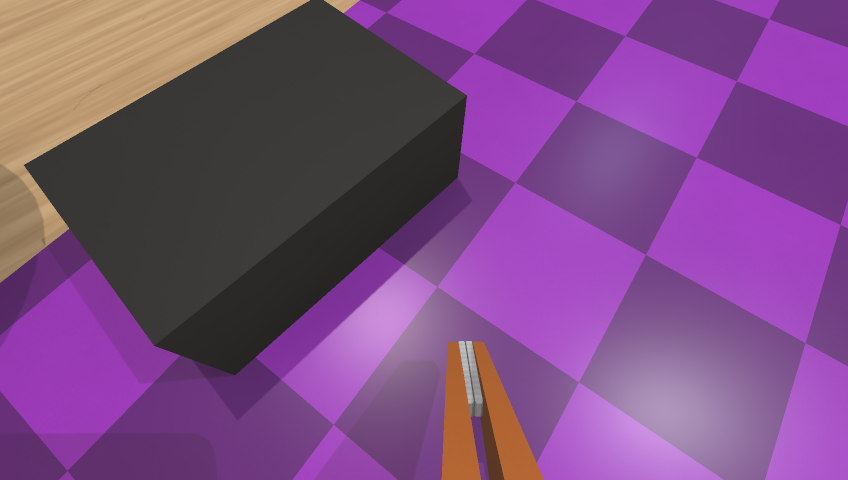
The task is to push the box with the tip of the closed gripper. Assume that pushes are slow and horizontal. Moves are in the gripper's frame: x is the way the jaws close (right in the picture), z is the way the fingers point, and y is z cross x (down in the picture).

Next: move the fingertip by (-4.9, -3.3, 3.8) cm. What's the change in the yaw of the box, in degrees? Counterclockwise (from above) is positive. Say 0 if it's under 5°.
0
